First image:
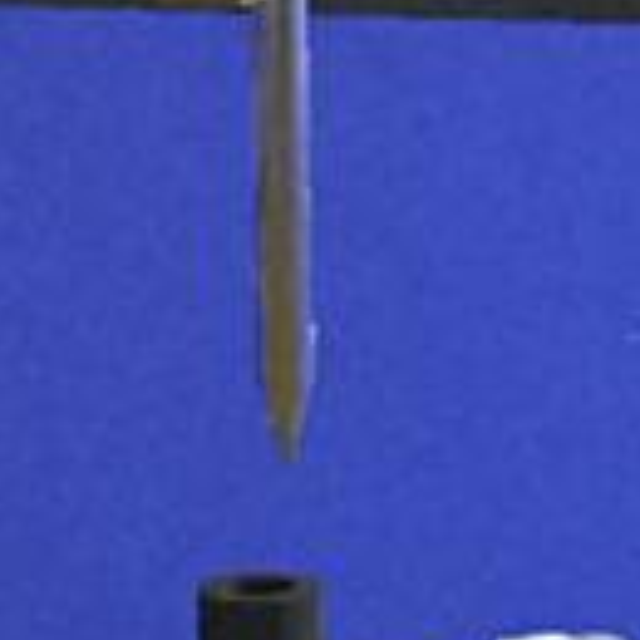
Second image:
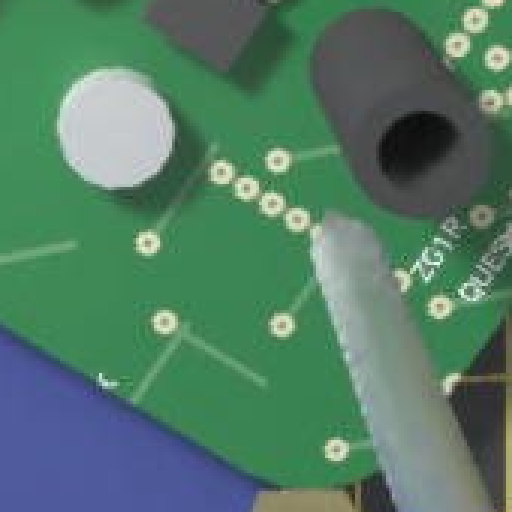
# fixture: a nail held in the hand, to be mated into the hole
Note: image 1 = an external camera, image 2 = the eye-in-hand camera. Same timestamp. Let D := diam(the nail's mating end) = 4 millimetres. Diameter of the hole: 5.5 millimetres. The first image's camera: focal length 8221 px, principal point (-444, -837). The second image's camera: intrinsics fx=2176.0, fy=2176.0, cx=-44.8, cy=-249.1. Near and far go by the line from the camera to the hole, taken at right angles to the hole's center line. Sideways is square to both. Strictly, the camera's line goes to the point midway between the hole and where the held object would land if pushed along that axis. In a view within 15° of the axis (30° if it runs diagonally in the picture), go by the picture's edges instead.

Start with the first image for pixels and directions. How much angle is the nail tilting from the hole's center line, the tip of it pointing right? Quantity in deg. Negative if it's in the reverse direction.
-1

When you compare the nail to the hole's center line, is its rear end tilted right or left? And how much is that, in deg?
Right, 1°

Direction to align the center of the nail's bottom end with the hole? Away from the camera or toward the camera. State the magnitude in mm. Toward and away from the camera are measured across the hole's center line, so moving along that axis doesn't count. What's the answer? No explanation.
Toward, 6 mm

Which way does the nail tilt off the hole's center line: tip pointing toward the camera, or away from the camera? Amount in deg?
Toward, 1°

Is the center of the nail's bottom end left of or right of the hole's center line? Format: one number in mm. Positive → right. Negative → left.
2

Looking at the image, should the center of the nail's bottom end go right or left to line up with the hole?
Left
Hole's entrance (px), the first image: (257, 586)
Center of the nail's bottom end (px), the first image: (286, 465)
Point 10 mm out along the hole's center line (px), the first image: (253, 448)
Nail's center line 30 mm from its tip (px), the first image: (278, 53)
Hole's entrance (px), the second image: (421, 152)
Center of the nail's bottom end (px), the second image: (331, 212)
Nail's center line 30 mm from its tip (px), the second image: (426, 461)
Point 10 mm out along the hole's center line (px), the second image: (457, 214)
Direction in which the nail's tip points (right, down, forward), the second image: [0.02, -0.17, 0.98]
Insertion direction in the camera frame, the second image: [0.00, -0.18, 0.98]
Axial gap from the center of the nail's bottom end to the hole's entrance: 7 mm
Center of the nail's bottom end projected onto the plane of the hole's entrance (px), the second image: (312, 168)
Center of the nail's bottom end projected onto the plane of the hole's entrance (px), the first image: (289, 564)

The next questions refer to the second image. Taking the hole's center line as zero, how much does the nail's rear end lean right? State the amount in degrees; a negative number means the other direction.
-1

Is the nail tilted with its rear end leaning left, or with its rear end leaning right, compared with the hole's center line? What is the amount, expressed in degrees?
Left, 1°
